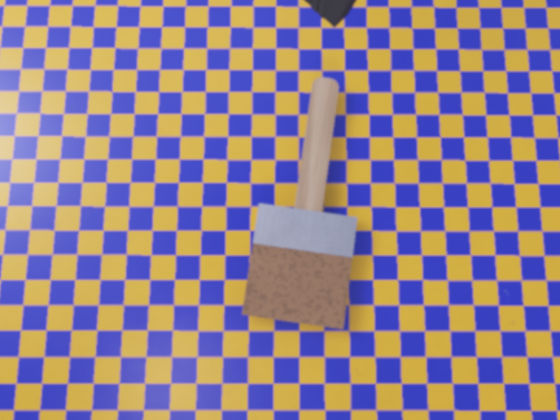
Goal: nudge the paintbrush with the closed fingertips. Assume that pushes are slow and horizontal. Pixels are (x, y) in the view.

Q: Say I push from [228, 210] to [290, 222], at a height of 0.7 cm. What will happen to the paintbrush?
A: It slides along with almost no turn.

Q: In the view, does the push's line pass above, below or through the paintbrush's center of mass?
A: Through it

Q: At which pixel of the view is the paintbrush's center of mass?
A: [305, 225]

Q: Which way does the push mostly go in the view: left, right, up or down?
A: right
